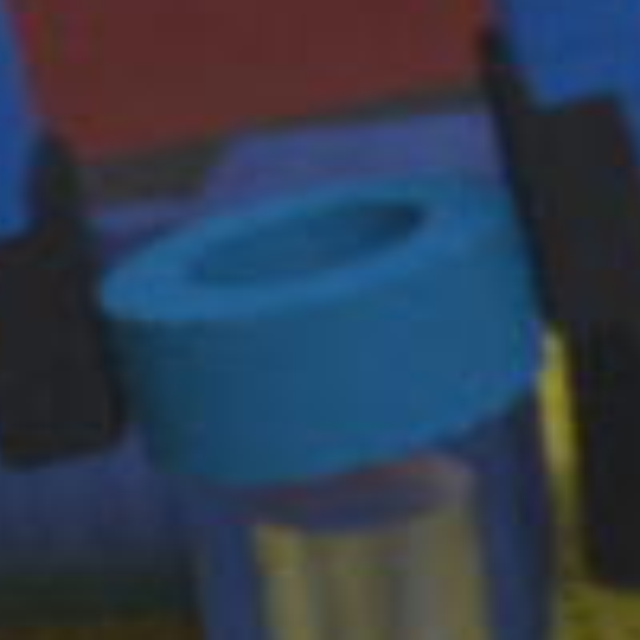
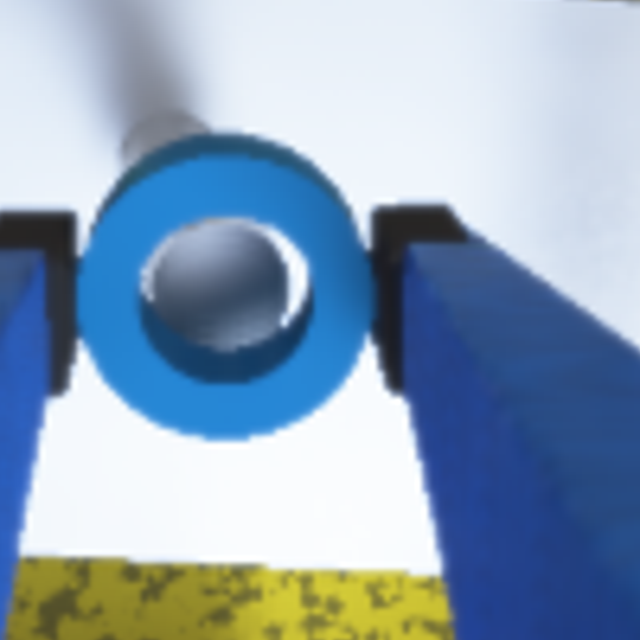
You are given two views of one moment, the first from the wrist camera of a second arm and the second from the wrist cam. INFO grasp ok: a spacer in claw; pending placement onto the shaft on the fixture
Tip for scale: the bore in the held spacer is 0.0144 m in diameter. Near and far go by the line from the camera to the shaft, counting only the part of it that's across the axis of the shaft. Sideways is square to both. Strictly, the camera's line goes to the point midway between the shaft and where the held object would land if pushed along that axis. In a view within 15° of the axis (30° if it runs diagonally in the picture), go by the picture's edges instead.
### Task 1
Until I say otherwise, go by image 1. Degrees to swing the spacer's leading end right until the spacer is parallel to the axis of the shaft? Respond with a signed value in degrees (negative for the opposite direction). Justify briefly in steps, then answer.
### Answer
Leading end at (345, 399)
10 mm back along its center line: (304, 239)
If it were straight, that would be at (323, 235)
The difference has a component of 18.9 px left
At about 17.48 px/mm, that's 18.9 / 17.48 = 1.1 mm
Its back end leans asin(1.1 / 10) = 6° that way, so its leading end points right
So: -6
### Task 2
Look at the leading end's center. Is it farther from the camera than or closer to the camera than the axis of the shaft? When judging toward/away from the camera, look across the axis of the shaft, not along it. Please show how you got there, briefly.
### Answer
Image 1: leading end at (345, 399), shaft at (360, 491)
Image 2: leading end at (225, 269), shaft at (221, 291)
Let g be the gap along the axis, d the offset away from image 1's camera, and s the offset to the right in image 1
s ≈ -0.1 mm
In image 1 it looks 5.4 mm out along the axis: 0.94 g + 0.35 d = 5.4
In image 2 it looks -1.7 mm out along the axis: 0.3 g - 0.9 d + 0.32 s = -1.7
Solving: g = 4.5 mm, d = 3.4 mm
So: Farther
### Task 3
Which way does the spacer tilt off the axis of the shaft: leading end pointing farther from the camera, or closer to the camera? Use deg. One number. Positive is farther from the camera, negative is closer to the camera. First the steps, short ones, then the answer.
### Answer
If it were straight, the spacer would be seen about 72° from end-on
It's seen about 71° from end-on
Its back end leans 72 - 71 = 1° closer to the camera, so its leading end points farther from the camera
So: +1
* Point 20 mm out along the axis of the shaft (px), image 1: (314, 156)
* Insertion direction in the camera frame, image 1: [0.11, 0.95, 0.29]
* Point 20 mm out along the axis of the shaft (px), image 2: (248, 361)
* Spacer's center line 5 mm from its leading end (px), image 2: (225, 285)
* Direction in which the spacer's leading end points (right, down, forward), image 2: [-0.02, -0.27, 0.96]
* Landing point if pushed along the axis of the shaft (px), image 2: (219, 255)
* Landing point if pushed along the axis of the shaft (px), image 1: (355, 472)
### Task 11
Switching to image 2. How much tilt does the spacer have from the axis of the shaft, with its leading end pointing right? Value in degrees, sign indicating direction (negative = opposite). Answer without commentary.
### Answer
+6
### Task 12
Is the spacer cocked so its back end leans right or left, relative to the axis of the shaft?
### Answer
Left
